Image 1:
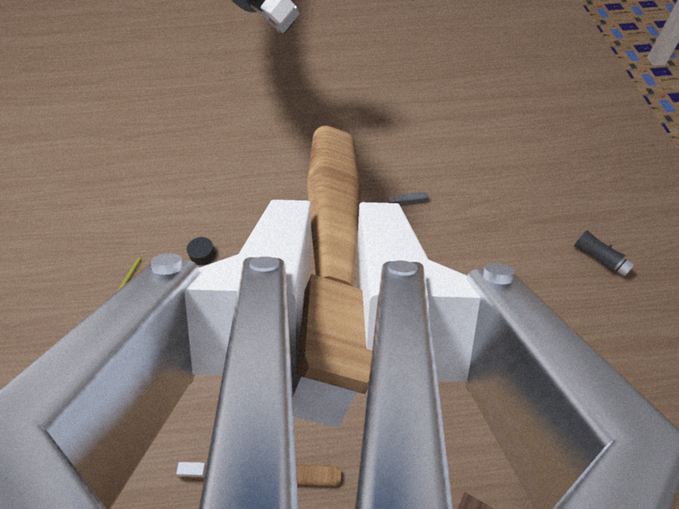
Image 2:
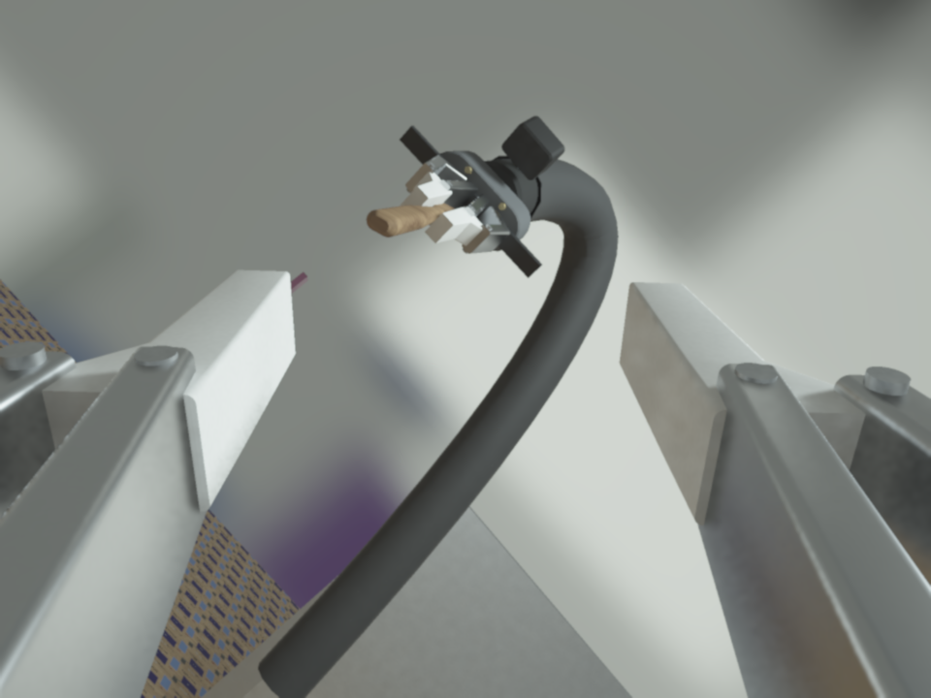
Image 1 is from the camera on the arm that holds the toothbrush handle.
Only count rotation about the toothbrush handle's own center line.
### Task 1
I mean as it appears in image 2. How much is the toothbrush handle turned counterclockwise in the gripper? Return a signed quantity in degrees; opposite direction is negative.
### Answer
19

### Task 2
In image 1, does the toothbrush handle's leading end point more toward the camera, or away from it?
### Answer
Away

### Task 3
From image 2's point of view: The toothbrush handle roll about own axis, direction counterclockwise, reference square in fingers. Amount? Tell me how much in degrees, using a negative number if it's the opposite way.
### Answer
19
